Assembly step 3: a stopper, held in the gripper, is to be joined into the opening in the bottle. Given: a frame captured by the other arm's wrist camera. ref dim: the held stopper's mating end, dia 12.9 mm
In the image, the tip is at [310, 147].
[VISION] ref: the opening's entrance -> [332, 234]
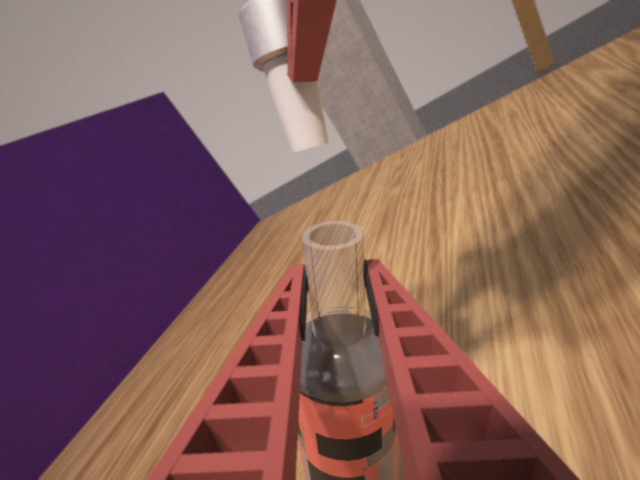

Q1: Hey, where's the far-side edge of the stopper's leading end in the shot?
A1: [311, 147]

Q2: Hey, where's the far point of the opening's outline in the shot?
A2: [331, 224]

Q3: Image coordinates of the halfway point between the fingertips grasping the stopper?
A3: [286, 63]

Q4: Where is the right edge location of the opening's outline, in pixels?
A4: [355, 232]

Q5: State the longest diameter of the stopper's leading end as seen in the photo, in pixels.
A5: 38

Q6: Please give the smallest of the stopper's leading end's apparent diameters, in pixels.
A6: 0

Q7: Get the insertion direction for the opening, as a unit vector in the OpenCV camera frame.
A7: [0.08, 0.87, 0.49]

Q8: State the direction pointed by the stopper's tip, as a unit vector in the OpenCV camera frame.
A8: [0.26, 0.93, 0.26]

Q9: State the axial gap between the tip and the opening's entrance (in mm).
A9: 23.0

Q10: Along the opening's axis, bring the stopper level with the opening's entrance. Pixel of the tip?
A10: [317, 222]

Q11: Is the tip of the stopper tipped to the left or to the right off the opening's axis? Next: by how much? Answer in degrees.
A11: 10 degrees right

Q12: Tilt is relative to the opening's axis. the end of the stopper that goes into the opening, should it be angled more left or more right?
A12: left

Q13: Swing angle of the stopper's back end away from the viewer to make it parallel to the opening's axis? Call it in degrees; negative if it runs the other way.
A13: -13

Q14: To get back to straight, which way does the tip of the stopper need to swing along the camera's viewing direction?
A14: Away from the camera

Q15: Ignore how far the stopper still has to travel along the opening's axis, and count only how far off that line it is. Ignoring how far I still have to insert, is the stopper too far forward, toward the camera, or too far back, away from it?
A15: It's too far back.
